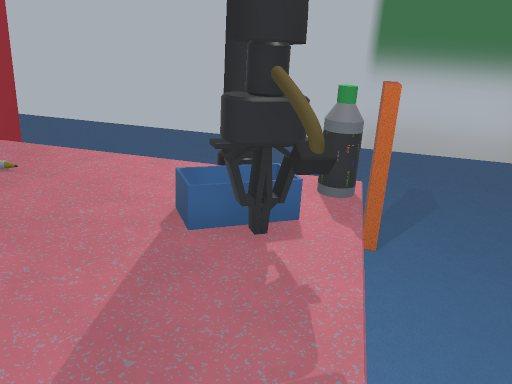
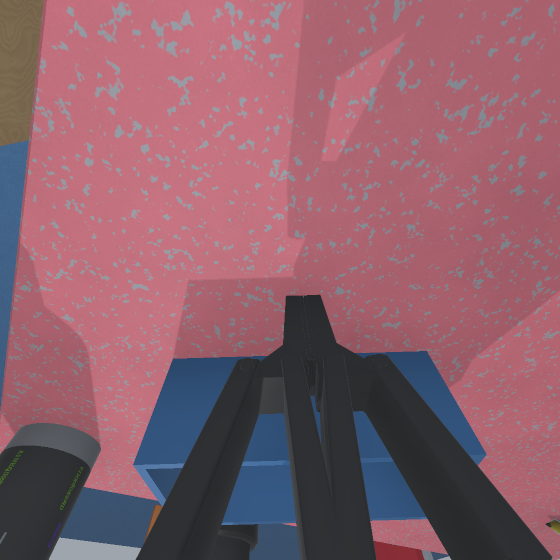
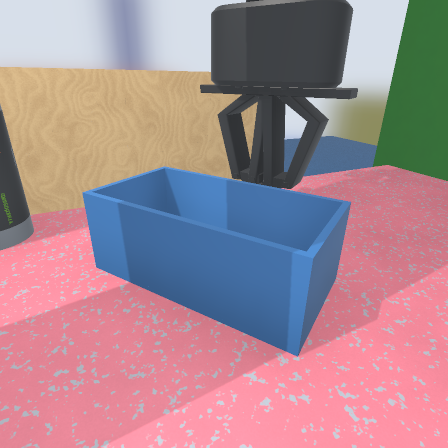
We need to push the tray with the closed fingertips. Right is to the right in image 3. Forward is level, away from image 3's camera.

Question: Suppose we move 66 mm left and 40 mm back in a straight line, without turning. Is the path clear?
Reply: No
